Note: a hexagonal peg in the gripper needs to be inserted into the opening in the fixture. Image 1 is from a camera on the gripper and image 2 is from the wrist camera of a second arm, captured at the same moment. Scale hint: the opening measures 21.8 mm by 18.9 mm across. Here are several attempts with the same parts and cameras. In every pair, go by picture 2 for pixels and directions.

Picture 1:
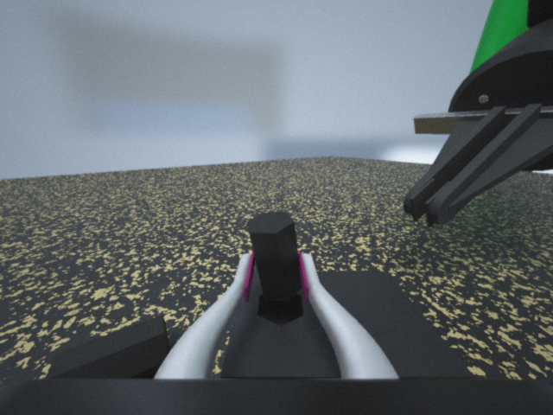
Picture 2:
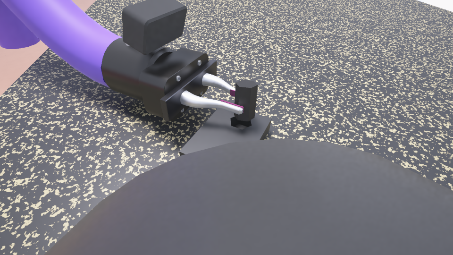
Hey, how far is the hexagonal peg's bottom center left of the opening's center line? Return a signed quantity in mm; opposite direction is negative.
-2.6
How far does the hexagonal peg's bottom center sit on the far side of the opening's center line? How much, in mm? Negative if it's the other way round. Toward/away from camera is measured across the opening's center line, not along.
-1.1
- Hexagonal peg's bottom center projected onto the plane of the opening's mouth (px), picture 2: (243, 122)
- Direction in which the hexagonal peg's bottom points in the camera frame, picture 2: [-0.02, 0.85, 0.53]
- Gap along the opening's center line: 7.6 mm

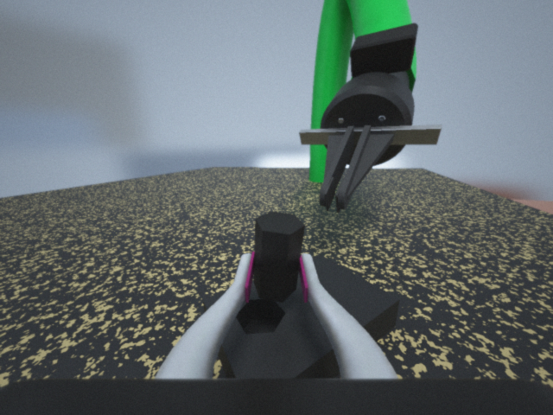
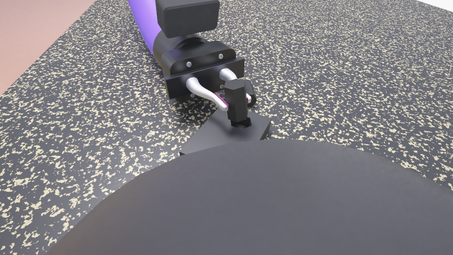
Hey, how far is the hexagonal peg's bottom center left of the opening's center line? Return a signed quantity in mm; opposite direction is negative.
+3.0
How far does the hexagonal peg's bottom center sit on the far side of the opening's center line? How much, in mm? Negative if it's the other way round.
-6.6
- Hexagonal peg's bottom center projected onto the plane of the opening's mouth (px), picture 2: (237, 126)
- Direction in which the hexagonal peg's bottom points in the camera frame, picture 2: [0.12, 0.79, 0.61]
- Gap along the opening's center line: 11.8 mm

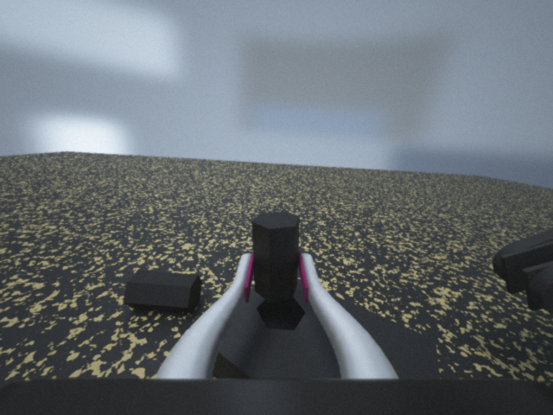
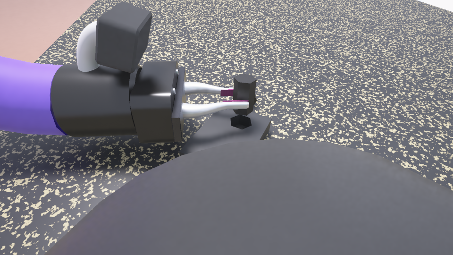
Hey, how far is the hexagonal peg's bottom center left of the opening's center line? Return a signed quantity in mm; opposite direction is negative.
-0.4
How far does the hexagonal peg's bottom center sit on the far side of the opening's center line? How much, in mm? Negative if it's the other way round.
+2.9
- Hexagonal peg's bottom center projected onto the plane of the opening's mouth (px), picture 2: (241, 119)
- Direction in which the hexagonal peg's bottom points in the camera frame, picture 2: [-0.03, 0.79, 0.61]
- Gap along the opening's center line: 11.6 mm

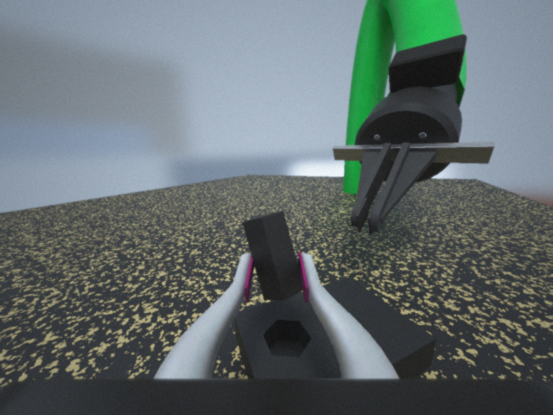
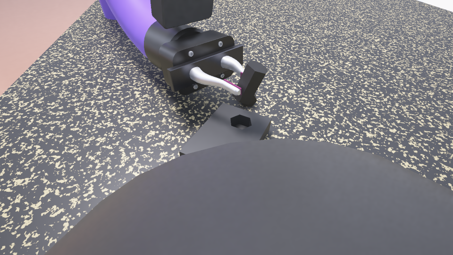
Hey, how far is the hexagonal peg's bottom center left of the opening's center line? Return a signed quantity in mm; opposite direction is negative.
+1.0
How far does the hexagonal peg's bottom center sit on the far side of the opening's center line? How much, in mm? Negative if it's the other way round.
+2.0
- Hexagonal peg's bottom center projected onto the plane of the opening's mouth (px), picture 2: (239, 120)
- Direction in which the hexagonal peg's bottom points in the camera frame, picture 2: [-0.35, 0.69, 0.64]
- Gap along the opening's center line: 25.6 mm

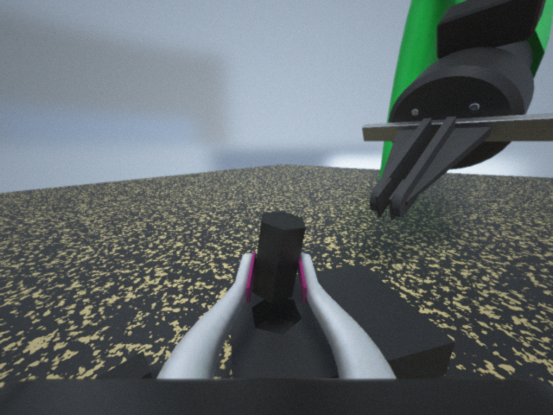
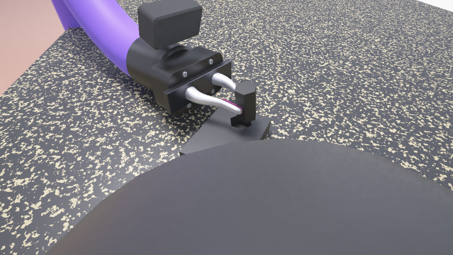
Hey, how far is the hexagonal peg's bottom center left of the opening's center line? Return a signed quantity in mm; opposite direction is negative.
-4.8
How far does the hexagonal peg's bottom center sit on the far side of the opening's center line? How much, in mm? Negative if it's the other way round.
-1.4
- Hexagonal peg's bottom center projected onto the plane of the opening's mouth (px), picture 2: (245, 123)
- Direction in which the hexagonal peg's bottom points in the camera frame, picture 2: [0.10, 0.68, 0.72]
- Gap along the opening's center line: 9.0 mm
